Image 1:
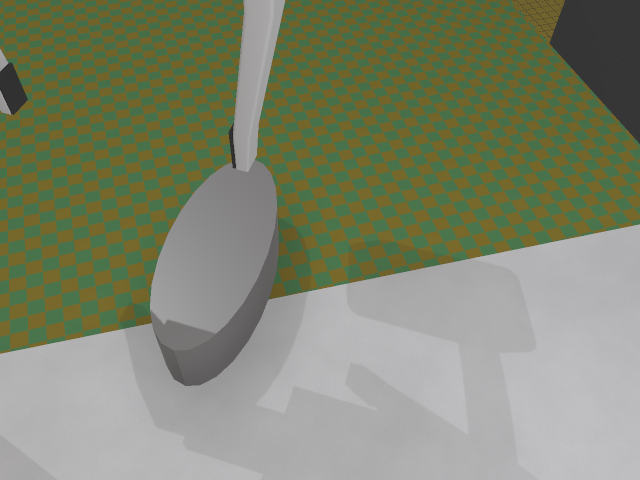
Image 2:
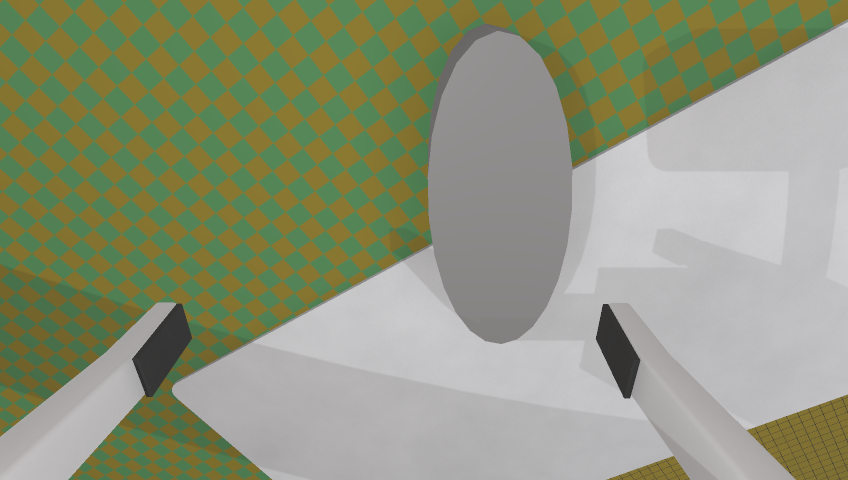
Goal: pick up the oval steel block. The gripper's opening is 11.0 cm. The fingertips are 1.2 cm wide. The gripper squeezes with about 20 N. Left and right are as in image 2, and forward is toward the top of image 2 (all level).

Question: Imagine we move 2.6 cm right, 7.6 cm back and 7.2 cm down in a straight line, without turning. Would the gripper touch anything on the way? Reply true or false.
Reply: false
